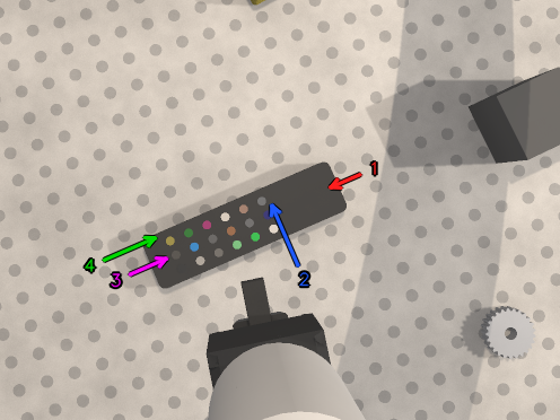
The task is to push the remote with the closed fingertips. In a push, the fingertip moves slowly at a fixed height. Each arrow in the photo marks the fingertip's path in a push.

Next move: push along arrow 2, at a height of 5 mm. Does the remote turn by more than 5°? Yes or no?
Yes
